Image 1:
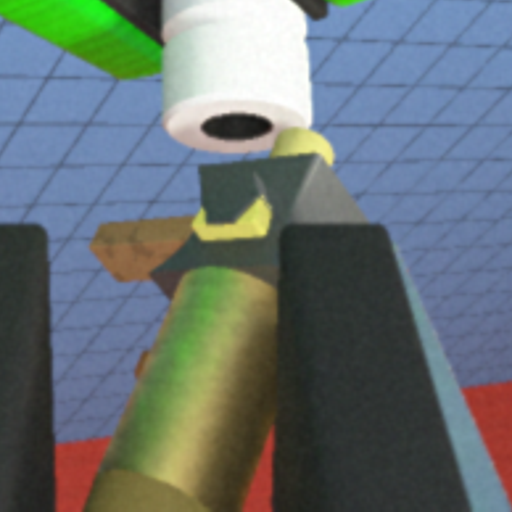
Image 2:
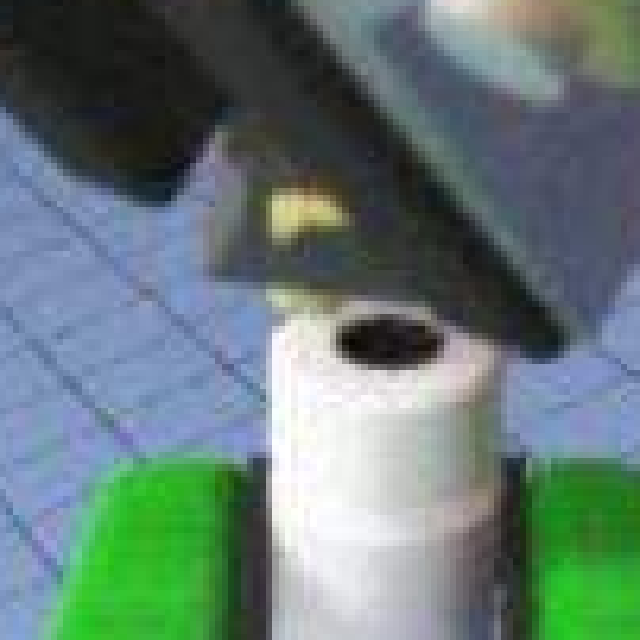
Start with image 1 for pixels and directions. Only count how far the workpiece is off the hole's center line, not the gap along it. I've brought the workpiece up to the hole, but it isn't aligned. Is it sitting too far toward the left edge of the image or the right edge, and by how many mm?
The right edge, 5 mm
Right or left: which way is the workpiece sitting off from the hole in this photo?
right
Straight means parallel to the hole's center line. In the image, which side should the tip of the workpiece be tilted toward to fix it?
Left
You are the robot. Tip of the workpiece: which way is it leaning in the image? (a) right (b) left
a
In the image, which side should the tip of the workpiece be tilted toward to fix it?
Left
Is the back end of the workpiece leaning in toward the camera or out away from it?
toward
